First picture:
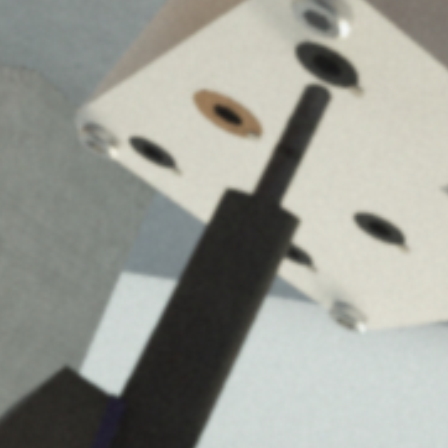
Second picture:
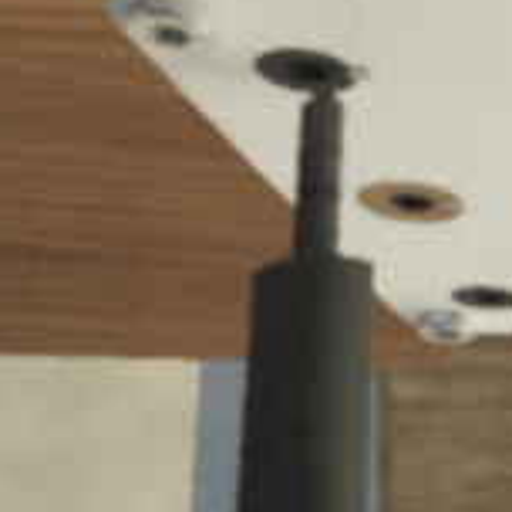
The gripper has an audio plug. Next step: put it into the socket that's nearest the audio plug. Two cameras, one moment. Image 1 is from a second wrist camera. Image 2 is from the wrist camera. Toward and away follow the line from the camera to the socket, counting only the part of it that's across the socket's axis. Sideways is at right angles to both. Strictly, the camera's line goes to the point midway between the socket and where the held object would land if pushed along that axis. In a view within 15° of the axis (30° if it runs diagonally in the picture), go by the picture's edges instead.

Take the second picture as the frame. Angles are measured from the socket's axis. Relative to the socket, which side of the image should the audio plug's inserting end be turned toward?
Right
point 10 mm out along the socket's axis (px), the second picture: (274, 186)
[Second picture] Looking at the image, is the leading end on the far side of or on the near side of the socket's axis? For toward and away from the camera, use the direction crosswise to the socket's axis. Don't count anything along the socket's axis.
far side
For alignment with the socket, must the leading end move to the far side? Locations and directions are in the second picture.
no
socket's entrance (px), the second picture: (306, 71)
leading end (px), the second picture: (322, 99)
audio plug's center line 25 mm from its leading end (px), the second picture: (306, 422)
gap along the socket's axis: 1.8 mm
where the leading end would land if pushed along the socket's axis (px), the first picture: (328, 75)
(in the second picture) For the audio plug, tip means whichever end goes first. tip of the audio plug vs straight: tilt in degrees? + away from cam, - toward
-2.9°
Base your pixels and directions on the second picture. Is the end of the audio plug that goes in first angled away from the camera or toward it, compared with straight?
toward
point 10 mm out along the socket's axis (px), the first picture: (280, 138)
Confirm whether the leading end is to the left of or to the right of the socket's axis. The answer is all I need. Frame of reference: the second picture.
right
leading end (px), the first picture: (320, 87)
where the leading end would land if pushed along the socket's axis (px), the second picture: (328, 80)
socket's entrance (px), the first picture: (326, 65)
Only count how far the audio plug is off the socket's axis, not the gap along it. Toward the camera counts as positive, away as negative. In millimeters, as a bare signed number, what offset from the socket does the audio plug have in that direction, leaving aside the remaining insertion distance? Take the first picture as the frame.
-1.9
